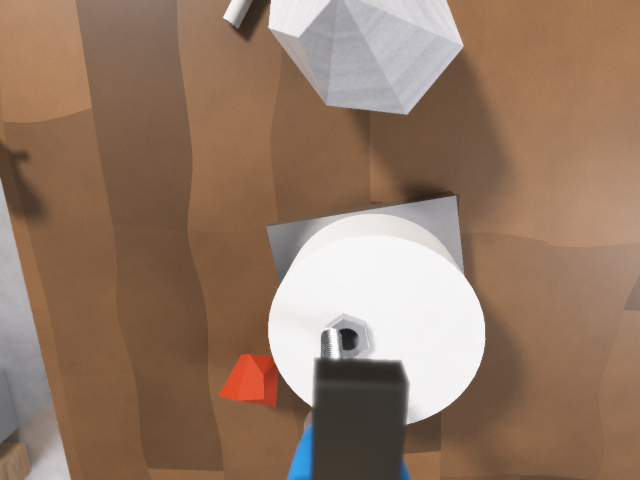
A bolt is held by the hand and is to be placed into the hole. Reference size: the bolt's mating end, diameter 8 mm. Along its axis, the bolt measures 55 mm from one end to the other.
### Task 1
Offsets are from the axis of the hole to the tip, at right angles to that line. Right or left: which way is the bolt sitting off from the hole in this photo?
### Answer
left
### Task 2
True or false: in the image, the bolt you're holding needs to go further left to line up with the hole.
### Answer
False
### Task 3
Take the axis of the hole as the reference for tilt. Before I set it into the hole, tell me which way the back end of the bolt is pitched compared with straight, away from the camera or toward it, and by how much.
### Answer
Toward the camera by 3°
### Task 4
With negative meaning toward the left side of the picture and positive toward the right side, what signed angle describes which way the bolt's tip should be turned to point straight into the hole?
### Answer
+6°
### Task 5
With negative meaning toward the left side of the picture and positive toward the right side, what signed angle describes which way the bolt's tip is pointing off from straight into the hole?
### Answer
-6°
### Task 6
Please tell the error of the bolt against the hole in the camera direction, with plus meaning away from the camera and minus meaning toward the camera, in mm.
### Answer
-1.6 mm
